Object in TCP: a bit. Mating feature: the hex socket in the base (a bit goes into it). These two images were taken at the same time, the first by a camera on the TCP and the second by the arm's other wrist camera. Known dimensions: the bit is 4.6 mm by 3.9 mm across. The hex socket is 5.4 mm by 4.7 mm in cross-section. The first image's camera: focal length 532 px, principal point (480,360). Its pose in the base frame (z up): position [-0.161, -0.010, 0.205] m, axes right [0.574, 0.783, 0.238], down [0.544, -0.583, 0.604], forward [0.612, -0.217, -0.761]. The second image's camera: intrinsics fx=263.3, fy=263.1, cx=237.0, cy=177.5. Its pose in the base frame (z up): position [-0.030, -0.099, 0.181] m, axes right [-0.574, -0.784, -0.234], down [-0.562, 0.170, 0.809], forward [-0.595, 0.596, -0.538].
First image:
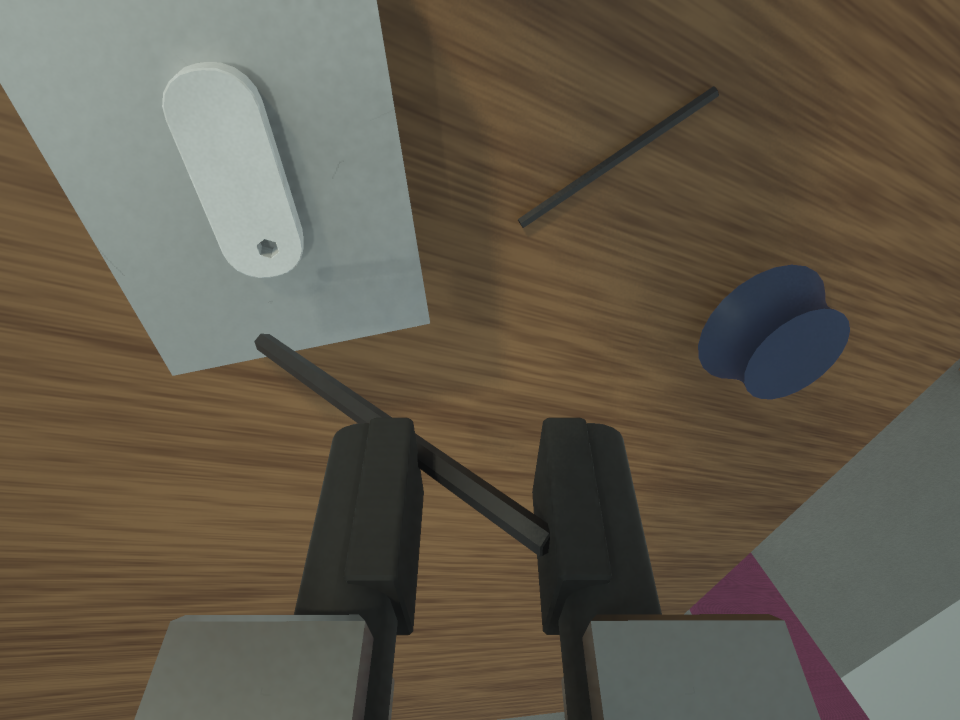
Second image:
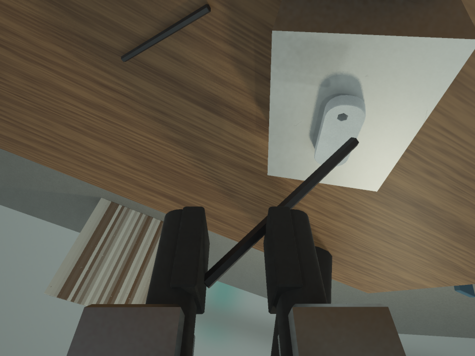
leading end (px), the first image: (262,341)
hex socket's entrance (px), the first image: (267,248)
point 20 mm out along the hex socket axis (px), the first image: (262,287)
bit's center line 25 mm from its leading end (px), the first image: (323,384)
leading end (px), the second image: (354,141)
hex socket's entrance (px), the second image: (342,117)
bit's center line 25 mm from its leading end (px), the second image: (317,176)
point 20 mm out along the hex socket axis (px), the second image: (341,146)
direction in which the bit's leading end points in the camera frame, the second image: [0.73, -0.60, 0.33]
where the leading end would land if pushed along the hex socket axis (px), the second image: (354,101)
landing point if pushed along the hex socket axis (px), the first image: (269,286)

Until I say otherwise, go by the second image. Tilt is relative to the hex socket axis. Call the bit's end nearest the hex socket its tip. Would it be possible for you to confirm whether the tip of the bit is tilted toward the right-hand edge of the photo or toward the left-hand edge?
It is tilted toward the right-hand edge.

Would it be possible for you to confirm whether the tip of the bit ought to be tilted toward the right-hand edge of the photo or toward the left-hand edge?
It ought to be tilted toward the left-hand edge.

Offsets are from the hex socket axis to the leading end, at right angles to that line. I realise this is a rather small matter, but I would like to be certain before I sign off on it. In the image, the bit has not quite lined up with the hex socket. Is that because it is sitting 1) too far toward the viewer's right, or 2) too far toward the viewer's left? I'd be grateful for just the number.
1

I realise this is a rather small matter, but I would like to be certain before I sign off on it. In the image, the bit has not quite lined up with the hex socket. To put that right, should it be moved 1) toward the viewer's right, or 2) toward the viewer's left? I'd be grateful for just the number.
2

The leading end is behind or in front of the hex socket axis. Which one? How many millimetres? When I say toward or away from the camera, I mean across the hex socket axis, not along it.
9.5 mm in front

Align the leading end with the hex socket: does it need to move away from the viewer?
yes
